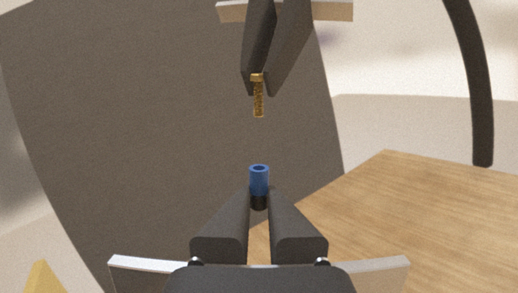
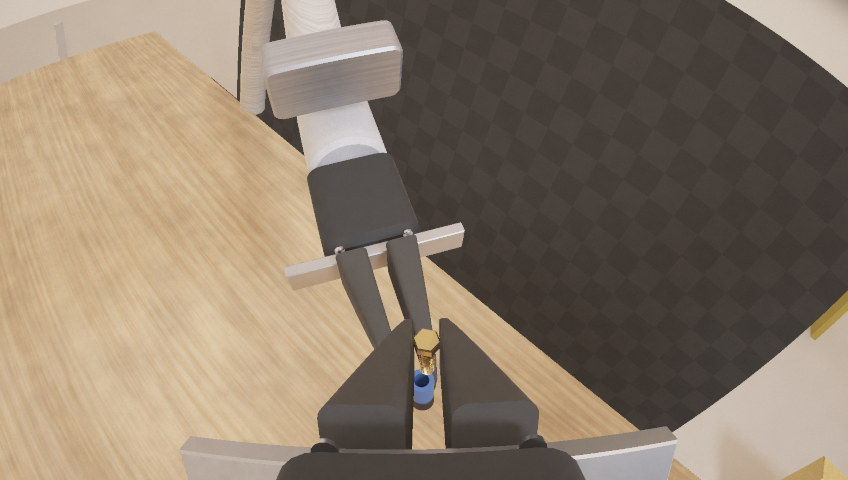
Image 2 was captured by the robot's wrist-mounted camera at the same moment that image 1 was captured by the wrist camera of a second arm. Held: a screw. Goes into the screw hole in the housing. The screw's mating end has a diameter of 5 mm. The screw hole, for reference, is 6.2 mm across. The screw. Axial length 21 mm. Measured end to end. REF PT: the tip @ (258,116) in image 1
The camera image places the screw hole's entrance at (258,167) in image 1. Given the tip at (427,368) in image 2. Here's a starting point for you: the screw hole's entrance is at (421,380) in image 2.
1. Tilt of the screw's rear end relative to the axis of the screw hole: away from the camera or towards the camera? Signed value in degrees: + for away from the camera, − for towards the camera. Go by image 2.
0
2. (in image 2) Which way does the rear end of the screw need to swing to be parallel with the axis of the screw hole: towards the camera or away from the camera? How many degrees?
0 degrees
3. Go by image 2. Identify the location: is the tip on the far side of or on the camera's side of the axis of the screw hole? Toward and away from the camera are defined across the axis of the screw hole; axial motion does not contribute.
camera's side
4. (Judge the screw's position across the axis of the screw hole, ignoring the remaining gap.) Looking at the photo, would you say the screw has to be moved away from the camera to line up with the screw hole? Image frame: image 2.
Yes
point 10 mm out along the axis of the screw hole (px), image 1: (258,149)
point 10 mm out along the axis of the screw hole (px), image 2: (421,369)
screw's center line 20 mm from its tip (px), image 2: (426,341)
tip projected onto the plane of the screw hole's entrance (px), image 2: (427,395)
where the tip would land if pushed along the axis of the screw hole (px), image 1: (258,162)
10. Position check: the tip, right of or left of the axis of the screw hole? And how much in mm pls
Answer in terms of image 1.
left, 0.3 mm
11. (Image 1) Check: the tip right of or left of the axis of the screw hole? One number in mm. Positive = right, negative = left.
-0.3
